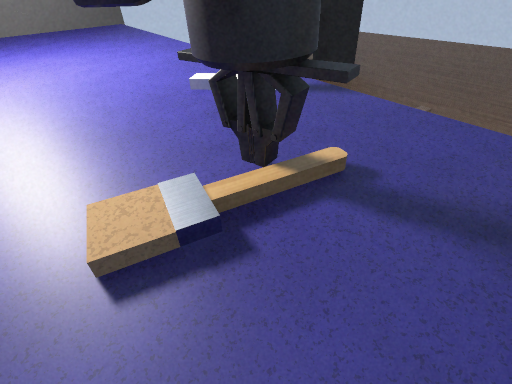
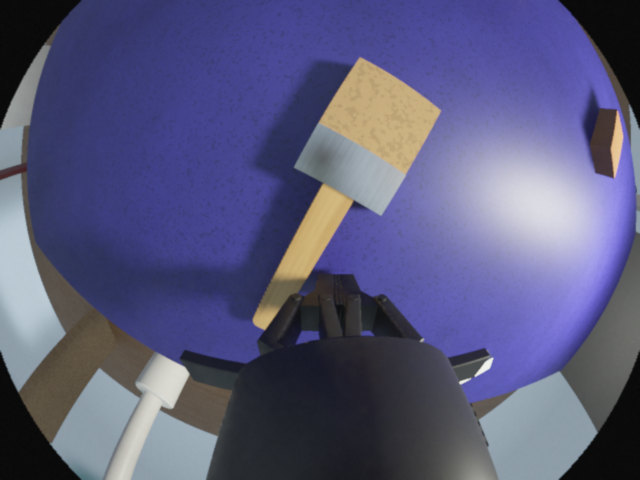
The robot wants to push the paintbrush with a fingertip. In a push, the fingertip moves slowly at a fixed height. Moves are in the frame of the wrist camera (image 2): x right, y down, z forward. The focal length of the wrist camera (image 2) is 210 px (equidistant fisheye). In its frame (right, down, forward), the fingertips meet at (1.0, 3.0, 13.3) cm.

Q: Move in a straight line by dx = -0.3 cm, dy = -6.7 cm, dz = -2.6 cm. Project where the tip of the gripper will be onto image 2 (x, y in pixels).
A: (334, 169)

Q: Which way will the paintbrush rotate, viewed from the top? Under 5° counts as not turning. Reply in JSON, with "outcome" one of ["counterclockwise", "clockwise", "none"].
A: {"outcome": "clockwise"}
